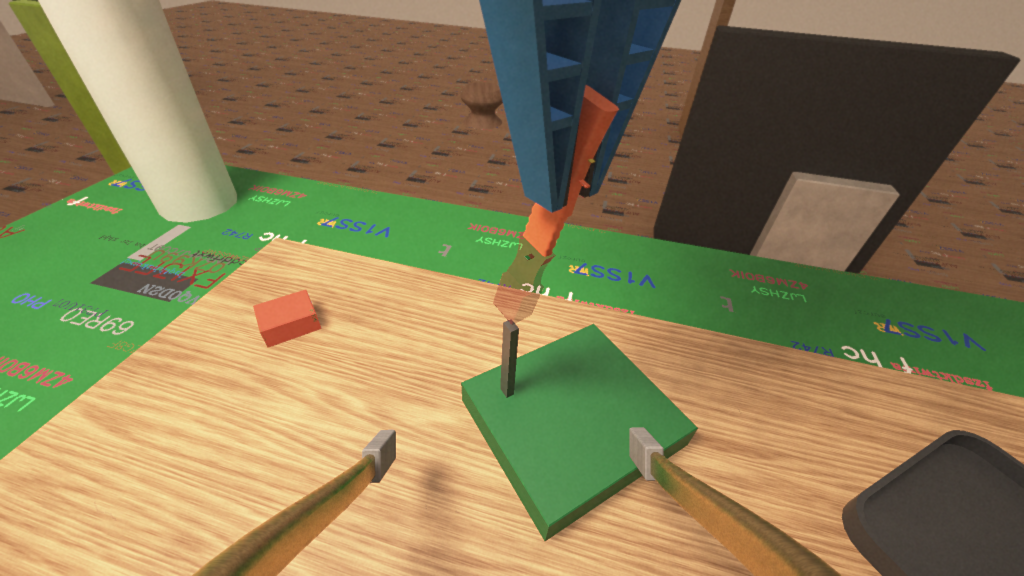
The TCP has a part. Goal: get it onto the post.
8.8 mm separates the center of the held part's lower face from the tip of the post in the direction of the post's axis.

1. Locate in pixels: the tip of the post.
(511, 325)
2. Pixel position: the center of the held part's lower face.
(512, 309)
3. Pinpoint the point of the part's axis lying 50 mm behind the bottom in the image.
(553, 203)
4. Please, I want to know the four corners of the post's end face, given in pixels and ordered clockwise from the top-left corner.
(503, 322), (511, 319), (519, 328), (510, 331)
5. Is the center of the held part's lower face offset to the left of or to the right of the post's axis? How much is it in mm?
0.0 mm
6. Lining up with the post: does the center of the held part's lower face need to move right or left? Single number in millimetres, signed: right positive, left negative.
0.0
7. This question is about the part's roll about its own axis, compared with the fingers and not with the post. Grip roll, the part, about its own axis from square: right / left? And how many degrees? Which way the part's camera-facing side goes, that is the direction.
0°
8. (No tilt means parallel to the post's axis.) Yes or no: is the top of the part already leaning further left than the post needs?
no
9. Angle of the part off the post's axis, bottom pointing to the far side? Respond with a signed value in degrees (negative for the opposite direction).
6
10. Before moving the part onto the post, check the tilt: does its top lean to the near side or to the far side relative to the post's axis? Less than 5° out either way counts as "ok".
near side
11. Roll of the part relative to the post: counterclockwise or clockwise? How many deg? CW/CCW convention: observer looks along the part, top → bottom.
counterclockwise, 9°
